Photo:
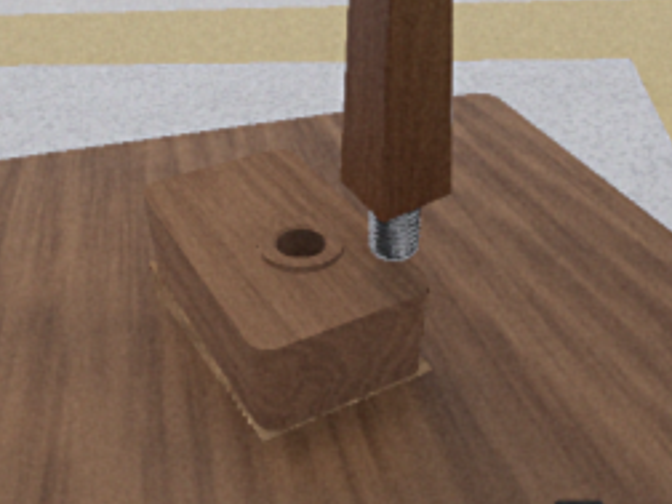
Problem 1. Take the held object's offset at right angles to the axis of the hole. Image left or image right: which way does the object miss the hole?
Image right

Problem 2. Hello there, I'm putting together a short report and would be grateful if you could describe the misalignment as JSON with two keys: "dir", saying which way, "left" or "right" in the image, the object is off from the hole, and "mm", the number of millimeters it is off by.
{"dir": "right", "mm": 30.2}

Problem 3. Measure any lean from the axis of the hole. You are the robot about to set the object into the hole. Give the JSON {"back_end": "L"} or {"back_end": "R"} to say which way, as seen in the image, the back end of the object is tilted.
{"back_end": "L"}

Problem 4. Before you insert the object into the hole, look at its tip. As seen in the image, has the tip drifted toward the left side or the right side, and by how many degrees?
The right side, 3 degrees

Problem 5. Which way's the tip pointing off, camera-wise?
Away from the camera.

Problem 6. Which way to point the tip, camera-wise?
Toward the camera.

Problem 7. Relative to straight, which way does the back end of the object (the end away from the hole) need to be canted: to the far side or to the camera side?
Far side

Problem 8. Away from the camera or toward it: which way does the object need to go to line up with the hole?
away

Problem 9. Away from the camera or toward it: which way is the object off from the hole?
toward
